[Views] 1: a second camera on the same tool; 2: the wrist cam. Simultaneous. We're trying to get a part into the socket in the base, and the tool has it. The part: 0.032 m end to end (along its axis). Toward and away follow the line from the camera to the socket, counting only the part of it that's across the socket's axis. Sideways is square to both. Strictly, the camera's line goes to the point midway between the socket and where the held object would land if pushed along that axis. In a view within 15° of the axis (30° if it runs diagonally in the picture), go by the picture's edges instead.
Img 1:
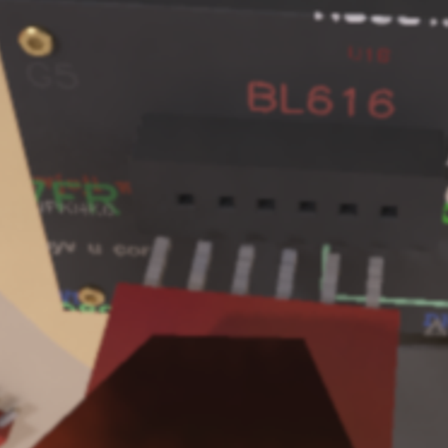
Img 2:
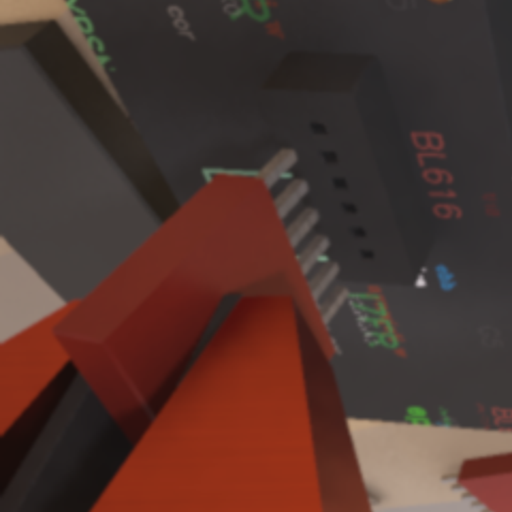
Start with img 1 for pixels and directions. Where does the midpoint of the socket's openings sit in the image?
(286, 207)

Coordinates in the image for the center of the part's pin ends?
(269, 251)

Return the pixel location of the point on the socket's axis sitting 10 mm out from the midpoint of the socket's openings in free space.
(279, 269)

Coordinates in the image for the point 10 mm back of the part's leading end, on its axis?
(255, 326)

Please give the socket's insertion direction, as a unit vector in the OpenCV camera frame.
[0.06, -0.65, 0.76]

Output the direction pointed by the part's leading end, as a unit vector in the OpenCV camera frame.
[0.11, -0.74, 0.66]

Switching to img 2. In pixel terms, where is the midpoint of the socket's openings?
(343, 197)

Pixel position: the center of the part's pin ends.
(318, 226)

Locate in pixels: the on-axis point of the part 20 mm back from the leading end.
(219, 342)

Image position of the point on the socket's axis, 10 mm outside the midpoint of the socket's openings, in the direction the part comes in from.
(313, 249)

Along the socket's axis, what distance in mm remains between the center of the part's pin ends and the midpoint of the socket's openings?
7.2 mm

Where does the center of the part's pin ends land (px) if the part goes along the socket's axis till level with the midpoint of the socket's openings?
(340, 189)

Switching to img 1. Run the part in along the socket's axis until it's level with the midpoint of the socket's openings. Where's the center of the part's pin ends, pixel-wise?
(274, 207)

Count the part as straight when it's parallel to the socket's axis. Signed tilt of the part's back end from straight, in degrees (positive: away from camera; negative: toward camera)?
+8°

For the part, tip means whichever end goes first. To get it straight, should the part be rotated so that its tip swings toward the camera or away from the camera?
Away from the camera

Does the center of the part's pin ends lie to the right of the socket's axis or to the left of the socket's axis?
left

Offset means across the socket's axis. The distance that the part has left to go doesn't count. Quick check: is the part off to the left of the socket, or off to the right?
It's off to the left.

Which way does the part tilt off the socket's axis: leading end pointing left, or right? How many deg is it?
2° right

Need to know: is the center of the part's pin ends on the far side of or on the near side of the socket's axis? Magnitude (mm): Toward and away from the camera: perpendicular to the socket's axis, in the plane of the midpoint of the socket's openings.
0.2 mm to the far side
